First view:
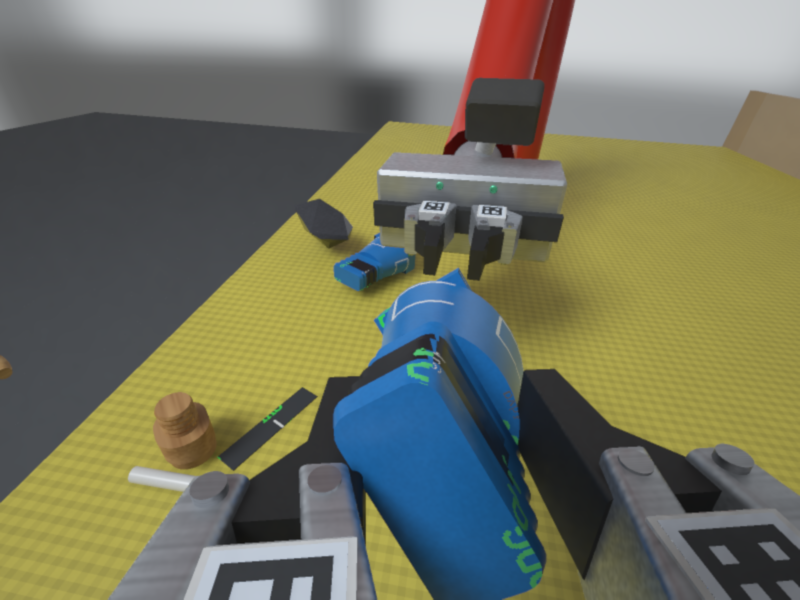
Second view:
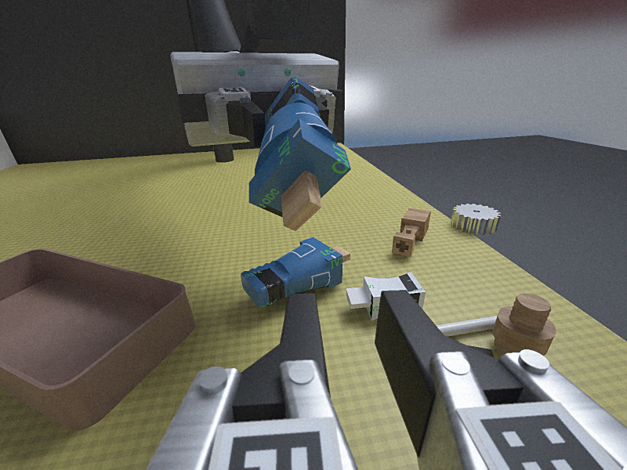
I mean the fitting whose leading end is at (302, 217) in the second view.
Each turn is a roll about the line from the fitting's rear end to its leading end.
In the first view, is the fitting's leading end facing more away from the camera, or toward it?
away

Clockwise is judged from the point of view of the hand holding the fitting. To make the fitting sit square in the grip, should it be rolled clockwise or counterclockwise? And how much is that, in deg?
31 deg clockwise

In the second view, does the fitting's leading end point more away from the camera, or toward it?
toward
